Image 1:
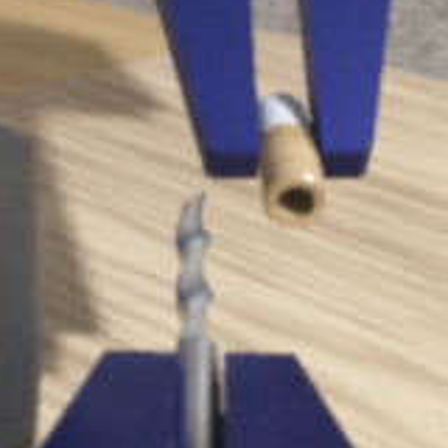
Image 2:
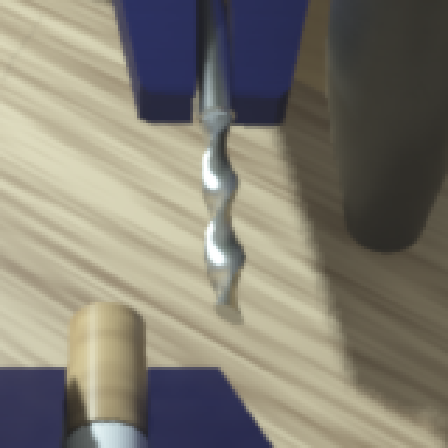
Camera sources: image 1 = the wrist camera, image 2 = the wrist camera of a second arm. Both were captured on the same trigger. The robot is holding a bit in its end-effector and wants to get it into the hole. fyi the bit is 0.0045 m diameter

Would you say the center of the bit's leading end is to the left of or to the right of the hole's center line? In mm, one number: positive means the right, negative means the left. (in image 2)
12.8
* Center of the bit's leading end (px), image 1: (193, 205)
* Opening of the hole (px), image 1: (296, 203)
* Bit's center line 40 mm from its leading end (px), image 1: (198, 420)
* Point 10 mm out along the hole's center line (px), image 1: (305, 247)
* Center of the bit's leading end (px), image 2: (228, 314)
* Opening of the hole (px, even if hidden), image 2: (107, 323)
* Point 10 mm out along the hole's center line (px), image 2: (107, 252)
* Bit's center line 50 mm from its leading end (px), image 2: (209, 15)
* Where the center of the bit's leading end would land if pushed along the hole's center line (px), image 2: (229, 321)
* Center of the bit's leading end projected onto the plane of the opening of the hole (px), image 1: (193, 201)
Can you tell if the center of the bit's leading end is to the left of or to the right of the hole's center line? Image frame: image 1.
Left
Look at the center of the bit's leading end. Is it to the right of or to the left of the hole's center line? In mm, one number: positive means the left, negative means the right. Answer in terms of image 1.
12.6
